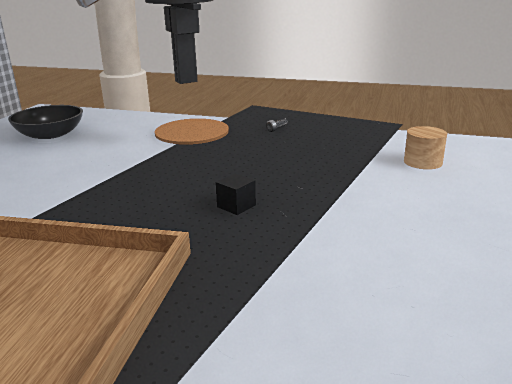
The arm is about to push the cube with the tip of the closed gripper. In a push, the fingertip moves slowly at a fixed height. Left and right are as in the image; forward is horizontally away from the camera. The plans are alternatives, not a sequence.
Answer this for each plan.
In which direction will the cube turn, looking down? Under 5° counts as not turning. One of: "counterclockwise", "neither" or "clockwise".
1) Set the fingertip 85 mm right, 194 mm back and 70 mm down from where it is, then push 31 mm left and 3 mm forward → clockwise
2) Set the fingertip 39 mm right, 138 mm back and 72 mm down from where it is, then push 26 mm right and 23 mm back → clockwise
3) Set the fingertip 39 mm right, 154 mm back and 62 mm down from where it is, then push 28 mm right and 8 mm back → clockwise
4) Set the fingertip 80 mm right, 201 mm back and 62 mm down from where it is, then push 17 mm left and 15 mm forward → clockwise
